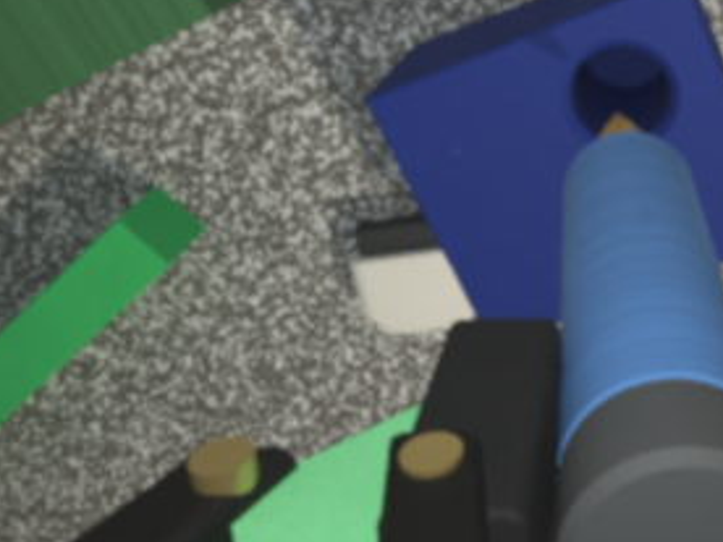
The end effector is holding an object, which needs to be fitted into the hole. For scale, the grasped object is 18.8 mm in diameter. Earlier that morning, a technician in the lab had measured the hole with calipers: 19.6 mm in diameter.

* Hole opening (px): (620, 96)
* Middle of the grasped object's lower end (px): (617, 118)
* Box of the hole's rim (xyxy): [569, 47, 670, 144]
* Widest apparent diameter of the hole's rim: 102 px
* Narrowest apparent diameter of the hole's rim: 96 px
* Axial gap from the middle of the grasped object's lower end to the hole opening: 12.4 mm
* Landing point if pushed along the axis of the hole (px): (619, 97)
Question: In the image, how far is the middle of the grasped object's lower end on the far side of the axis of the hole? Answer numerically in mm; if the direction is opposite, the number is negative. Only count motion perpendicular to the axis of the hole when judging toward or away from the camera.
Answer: 0.0
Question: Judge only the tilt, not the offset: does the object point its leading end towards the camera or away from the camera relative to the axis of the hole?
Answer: Away
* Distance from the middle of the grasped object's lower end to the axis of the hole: 0.0 mm
